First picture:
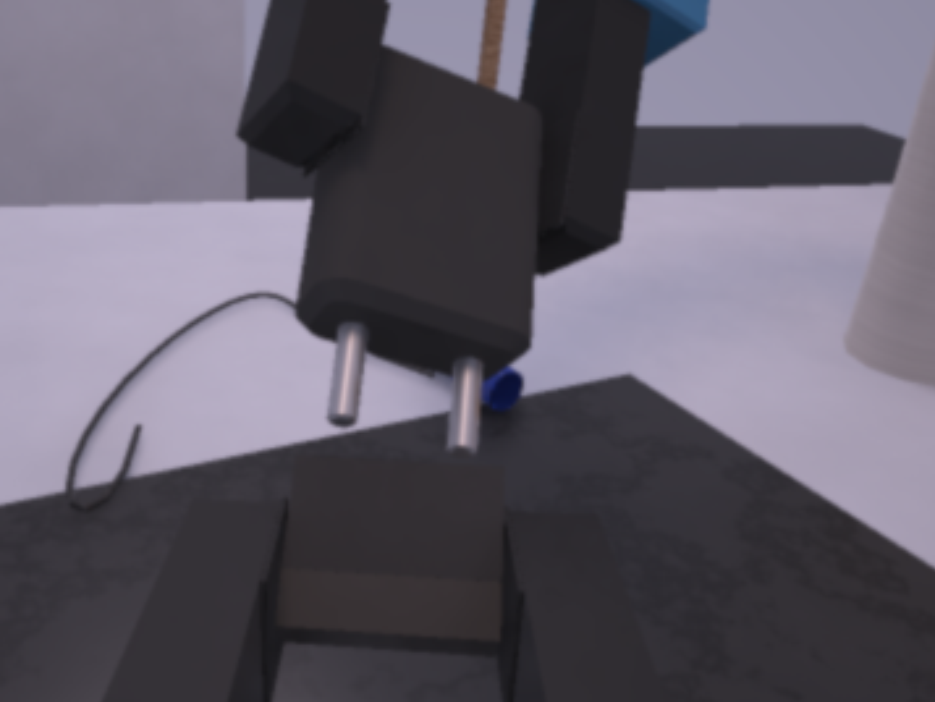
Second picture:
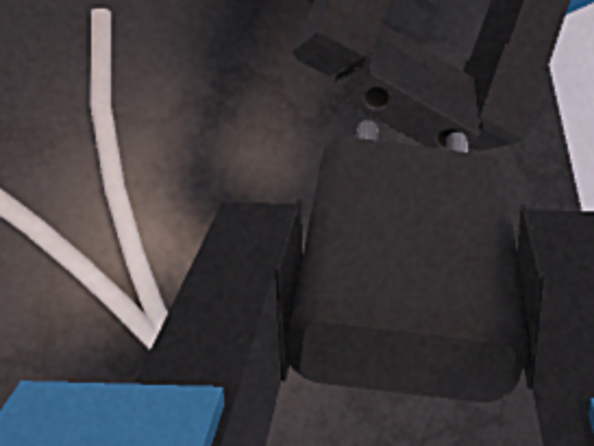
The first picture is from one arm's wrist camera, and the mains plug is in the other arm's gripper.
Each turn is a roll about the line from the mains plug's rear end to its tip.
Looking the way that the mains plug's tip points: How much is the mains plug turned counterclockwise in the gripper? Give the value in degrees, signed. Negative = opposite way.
-7
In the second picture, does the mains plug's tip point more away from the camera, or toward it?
away
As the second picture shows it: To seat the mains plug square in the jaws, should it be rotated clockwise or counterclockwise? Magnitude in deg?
counterclockwise, 7°
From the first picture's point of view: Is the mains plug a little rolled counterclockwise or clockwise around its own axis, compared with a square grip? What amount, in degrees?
counterclockwise, 7°
